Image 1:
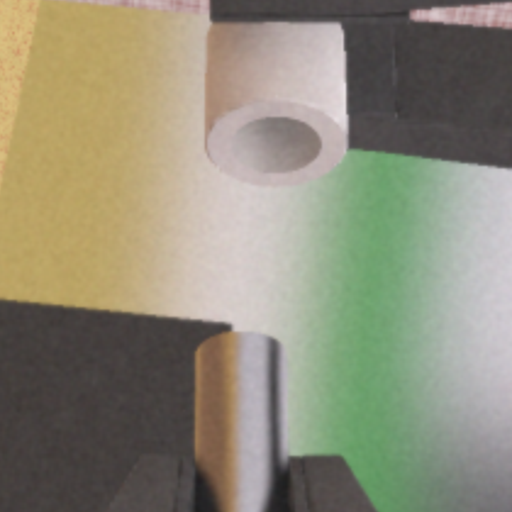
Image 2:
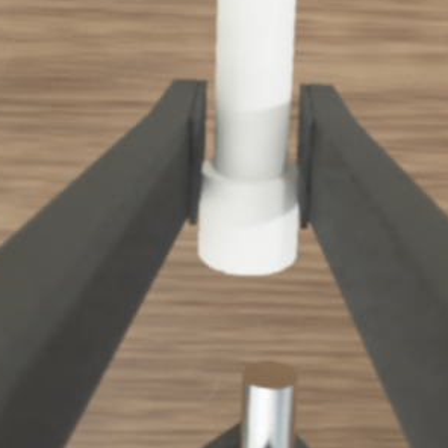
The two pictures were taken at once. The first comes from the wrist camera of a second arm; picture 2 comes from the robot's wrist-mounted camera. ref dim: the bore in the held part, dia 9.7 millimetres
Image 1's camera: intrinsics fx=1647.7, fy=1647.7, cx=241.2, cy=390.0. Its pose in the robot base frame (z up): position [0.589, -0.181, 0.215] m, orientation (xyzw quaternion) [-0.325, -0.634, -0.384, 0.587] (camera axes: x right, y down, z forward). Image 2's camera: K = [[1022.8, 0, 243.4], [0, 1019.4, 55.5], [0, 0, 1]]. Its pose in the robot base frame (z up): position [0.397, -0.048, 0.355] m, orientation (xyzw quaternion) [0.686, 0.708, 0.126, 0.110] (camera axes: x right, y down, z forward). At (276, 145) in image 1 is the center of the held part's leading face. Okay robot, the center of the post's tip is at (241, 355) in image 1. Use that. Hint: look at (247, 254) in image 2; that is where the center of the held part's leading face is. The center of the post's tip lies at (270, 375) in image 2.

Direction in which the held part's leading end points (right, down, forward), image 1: [0.00, 0.87, -0.49]

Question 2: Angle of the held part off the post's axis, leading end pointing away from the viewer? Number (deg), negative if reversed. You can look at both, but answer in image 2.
0
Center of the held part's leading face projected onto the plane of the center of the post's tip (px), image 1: (278, 331)
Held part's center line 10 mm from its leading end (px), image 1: (275, 73)
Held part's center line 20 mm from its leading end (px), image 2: (251, 134)
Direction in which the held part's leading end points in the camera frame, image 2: [-0.03, 0.97, 0.23]
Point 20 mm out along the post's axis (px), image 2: (274, 264)
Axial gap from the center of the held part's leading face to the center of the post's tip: 23 mm

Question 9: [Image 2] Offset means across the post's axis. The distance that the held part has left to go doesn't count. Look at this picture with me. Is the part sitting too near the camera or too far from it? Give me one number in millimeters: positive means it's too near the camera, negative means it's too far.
+4 mm

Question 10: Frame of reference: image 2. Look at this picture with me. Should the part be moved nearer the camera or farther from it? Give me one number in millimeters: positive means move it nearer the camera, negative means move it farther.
-4 mm
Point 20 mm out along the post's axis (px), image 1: (241, 195)
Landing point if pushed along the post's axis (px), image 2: (242, 385)

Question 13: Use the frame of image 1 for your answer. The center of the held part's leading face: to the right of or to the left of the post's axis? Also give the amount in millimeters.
4 mm right

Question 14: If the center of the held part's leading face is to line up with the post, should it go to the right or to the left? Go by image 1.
Left
